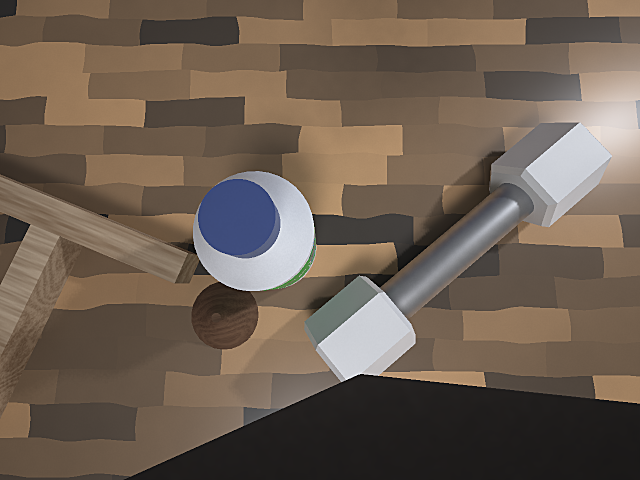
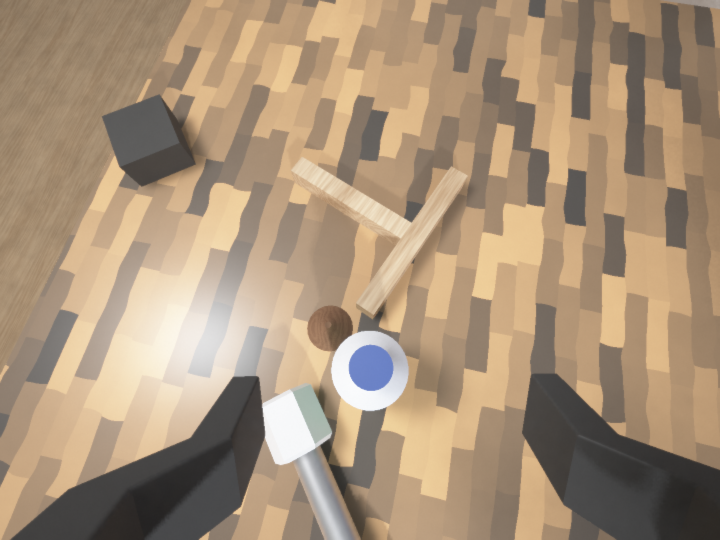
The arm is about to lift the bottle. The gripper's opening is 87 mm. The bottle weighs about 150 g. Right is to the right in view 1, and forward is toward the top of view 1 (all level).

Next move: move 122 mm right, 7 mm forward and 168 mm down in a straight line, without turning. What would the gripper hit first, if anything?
Nothing
